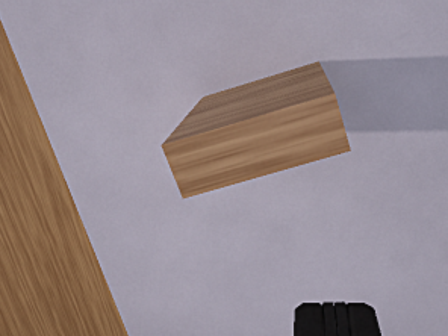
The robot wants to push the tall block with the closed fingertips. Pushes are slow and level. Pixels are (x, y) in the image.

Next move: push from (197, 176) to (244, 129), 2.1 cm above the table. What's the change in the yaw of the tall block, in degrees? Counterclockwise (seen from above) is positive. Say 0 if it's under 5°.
-14
